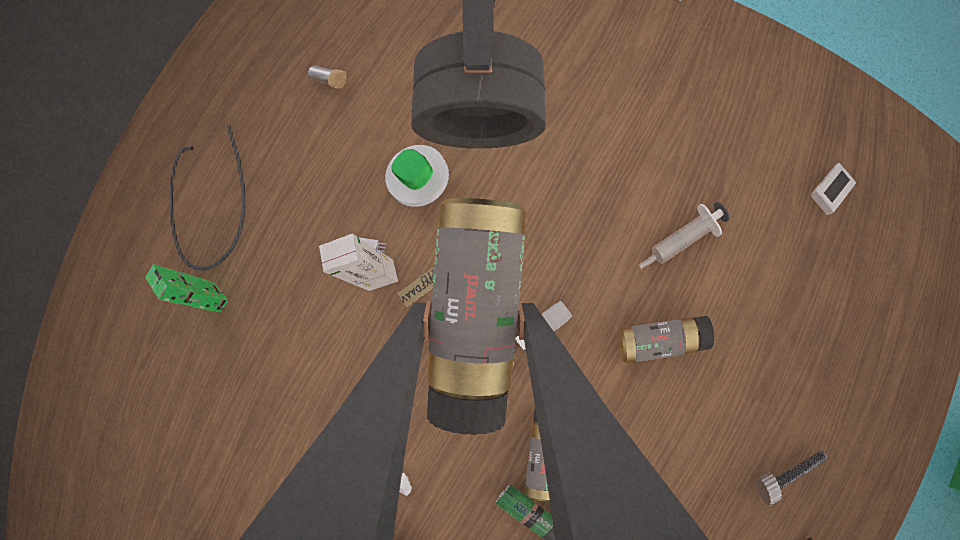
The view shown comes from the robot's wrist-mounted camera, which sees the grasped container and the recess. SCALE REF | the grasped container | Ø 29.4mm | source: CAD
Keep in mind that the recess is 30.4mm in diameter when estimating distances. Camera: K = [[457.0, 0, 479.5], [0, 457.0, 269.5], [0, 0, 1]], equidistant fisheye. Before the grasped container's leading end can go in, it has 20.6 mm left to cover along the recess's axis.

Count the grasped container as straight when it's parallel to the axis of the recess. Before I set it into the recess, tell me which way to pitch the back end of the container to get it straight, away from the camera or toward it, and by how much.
Toward the camera by 6°
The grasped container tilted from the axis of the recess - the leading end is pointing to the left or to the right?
right
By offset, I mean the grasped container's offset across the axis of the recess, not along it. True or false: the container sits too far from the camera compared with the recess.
True
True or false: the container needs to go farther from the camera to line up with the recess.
False
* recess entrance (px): (478, 128)
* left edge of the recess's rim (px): (430, 128)
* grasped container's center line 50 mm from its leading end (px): (471, 349)
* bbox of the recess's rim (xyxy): [429, 109, 527, 143]
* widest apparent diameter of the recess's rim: 98 px
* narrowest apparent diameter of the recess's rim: 34 px
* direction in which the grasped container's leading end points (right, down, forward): [0.08, -1.00, -0.05]
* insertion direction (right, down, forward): [0.00, -1.00, 0.05]
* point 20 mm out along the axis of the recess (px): (478, 190)
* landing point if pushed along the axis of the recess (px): (483, 145)
